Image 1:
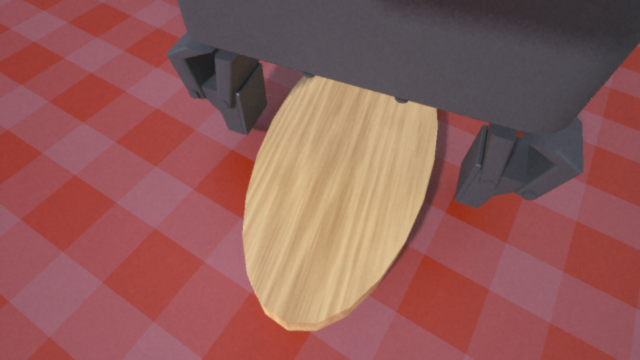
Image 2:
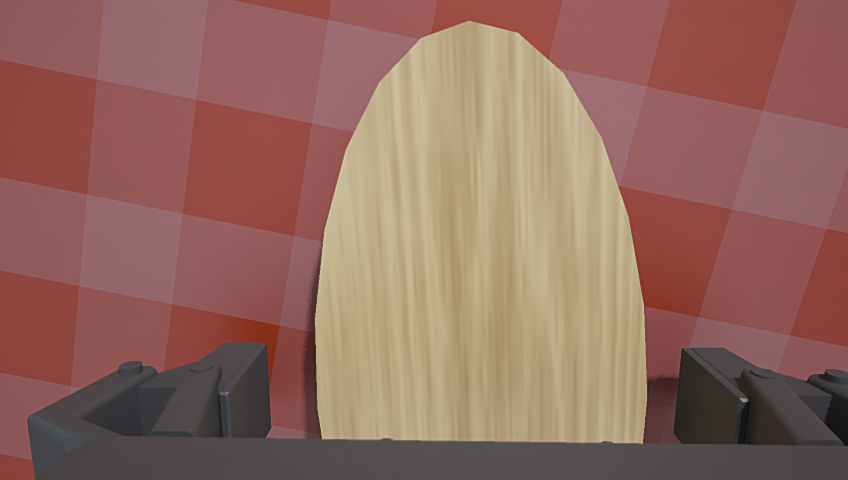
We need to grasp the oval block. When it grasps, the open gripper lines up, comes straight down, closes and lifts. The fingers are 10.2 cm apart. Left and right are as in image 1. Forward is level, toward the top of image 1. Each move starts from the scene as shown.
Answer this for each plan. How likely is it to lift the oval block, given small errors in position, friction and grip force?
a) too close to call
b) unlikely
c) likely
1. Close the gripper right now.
c
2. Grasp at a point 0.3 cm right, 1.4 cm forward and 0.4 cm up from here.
a
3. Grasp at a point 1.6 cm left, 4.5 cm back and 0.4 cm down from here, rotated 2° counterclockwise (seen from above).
c
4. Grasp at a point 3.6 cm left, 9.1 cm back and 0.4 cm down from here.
b
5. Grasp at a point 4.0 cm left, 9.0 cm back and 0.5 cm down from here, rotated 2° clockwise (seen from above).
b
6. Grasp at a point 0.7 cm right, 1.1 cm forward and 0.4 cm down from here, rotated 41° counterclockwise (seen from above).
b
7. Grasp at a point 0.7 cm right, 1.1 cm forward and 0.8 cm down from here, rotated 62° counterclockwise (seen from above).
b
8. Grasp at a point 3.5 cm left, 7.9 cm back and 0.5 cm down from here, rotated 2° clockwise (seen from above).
b
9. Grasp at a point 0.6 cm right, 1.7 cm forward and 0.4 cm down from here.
c
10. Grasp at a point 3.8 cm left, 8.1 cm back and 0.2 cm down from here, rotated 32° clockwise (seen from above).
b
